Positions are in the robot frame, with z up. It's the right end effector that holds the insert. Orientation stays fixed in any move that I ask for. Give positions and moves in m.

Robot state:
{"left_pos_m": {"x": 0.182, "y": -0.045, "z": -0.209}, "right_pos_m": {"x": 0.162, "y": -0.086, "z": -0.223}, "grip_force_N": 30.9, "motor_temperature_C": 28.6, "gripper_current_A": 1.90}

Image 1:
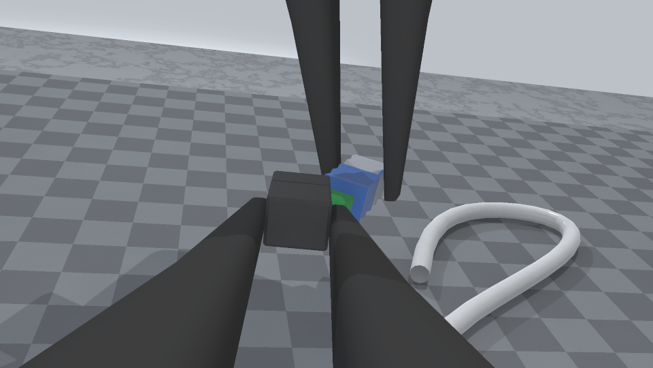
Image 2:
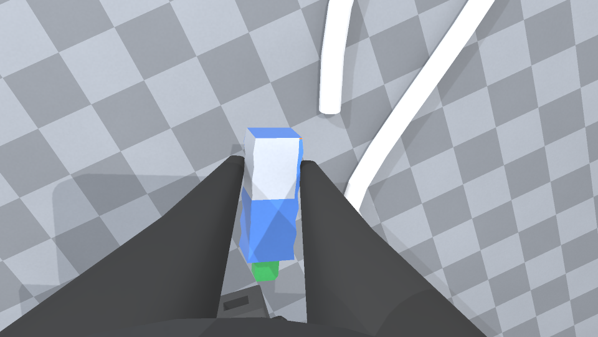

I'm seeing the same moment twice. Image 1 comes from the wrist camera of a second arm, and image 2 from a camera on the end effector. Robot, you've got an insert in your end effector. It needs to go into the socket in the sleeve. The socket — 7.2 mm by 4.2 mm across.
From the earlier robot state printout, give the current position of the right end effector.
{"x": 0.162, "y": -0.086, "z": -0.223}
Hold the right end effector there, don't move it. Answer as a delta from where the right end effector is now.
{"x": 0.000, "y": 0.000, "z": 0.000}
